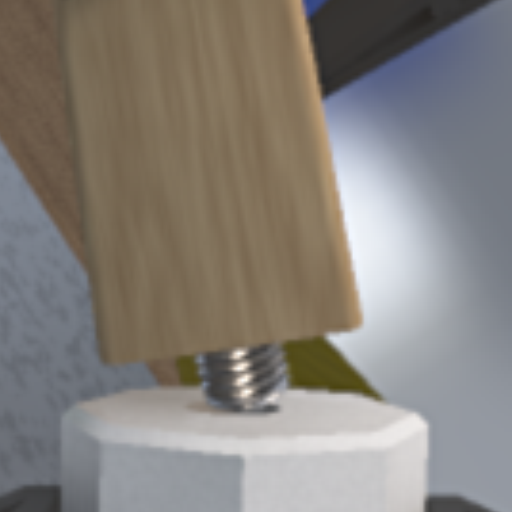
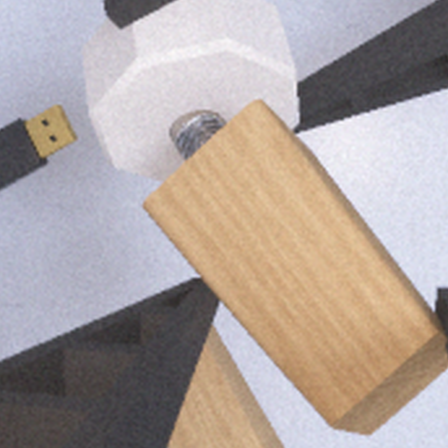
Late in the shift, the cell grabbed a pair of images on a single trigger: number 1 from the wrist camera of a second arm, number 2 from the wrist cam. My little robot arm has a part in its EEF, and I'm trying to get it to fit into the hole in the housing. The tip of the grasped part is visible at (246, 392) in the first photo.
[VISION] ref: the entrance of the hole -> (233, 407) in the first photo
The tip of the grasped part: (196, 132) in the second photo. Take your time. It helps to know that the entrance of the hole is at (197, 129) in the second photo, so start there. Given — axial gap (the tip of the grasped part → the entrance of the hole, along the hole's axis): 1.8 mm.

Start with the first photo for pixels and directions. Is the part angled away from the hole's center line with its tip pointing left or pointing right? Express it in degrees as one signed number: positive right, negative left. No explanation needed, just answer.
10
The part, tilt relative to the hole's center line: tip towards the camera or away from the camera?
Away
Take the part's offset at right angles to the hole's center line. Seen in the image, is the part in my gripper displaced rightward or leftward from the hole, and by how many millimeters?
Rightward, 1 mm
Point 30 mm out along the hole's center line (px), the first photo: (240, 144)
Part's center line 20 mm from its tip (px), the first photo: (219, 229)
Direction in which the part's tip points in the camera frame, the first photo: [0.14, 0.91, 0.40]
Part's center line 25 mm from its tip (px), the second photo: (270, 226)
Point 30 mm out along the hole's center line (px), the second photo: (226, 263)
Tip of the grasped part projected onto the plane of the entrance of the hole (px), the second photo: (194, 125)
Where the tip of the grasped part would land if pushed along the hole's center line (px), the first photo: (246, 408)
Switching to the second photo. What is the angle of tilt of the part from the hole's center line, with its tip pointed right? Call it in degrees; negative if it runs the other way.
-22
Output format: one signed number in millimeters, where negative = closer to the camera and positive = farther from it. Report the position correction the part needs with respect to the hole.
1
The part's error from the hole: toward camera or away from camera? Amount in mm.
Toward camera, 1 mm.
